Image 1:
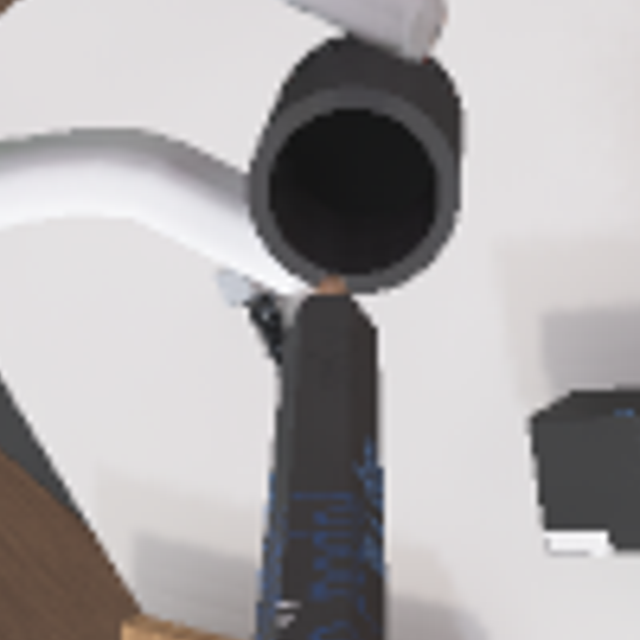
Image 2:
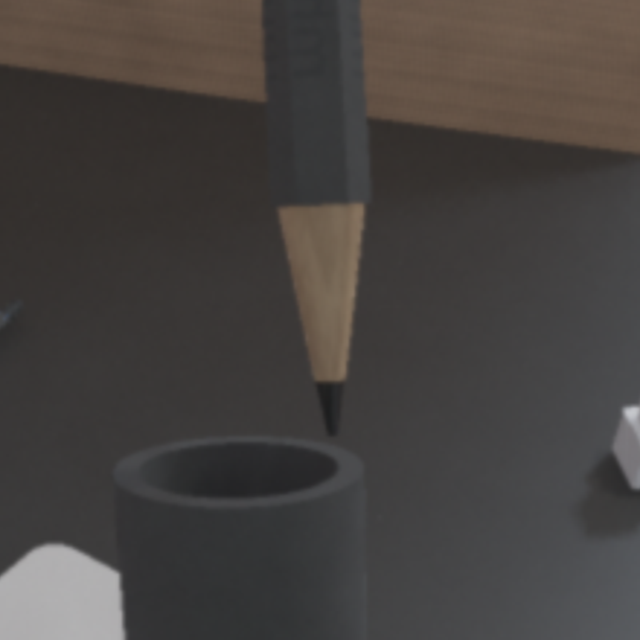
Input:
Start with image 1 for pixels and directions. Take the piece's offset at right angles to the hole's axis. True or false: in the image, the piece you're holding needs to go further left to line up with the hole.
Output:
False

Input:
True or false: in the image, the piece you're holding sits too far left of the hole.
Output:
True

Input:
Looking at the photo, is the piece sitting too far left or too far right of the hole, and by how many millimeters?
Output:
Too far left, 1.7 mm

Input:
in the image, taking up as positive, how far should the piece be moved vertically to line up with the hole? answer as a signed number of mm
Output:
+6.9 mm

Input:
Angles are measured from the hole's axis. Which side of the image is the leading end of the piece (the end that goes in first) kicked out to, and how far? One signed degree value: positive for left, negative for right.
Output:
3°

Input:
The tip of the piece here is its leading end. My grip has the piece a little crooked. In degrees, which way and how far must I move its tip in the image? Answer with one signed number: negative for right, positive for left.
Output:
-3°
